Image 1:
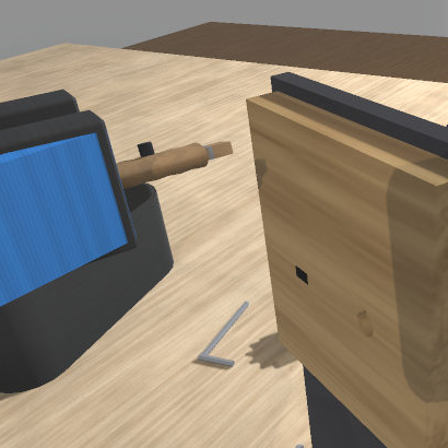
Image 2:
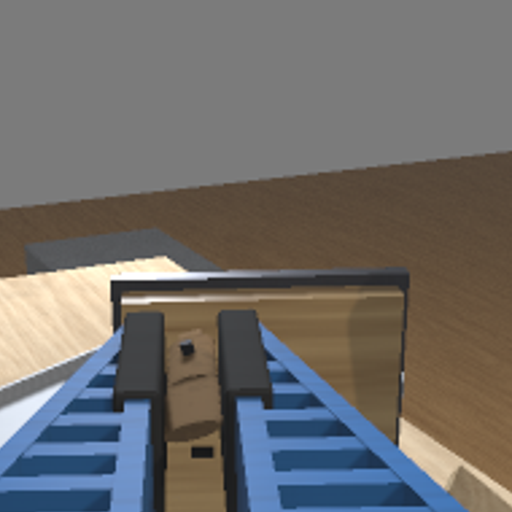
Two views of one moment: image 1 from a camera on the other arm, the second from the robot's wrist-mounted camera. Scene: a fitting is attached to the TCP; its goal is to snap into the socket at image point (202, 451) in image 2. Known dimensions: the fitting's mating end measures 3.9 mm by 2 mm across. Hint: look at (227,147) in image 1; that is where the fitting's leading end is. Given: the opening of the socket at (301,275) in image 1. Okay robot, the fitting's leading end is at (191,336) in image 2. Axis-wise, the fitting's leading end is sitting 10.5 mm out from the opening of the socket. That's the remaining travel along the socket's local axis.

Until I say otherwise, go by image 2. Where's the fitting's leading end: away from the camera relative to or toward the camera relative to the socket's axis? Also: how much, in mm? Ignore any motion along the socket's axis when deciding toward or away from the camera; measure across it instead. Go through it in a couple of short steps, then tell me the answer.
Image 2: leading end at (191,336), socket at (202,451)
Image 1: leading end at (227,147), socket at (301,275)
Let g be the gap along the axis, d the offset away from image 2's camera, and s the offset to the right in image 2
s ≈ -1.4 mm
In image 2 it looks -20.4 mm out along the axis: 0.45 g + 0.89 d + 0.01 s = -20.4
In image 1 it looks 3.6 mm out along the axis: 0.91 g + 0.23 d - 0.34 s = 3.6
Solving: g = 10.6 mm, d = -28.3 mm
Answer: 28.3 mm toward

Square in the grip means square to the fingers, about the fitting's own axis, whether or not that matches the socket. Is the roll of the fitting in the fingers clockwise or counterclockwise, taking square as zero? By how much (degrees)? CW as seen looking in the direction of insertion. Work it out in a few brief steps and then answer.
Across its leading end, its midline runs from (180,339) to (202,333)
Square in the fingers, that would run from (180,336) to (202,335)
So it's rolled about 15° counterclockwise
Answer: 15° counterclockwise

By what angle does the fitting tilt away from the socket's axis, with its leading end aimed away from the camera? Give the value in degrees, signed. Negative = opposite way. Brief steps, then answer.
If it were straight, the fitting would be seen about 20° from end-on
It's seen about 20° from end-on
Its rear end leans 20 - 20 = 0°
Answer: 0
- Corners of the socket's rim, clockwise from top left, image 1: (295,265), (306,274), (307,284), (296,275)
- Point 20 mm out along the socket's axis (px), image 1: (210,311)
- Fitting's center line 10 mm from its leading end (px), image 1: (171,162)
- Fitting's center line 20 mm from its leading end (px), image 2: (192,378)
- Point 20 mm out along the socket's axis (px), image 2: (204,502)
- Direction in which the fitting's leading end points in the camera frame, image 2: [0.01, -0.37, 0.93]
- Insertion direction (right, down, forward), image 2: [0.01, -0.39, 0.92]
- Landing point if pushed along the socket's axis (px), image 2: (191,316)
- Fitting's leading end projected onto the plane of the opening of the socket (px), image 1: (282,131)

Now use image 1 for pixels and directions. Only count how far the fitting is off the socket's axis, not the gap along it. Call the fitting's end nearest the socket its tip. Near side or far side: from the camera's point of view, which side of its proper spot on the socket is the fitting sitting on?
Near side

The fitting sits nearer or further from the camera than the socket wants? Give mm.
Nearer, 11.8 mm.
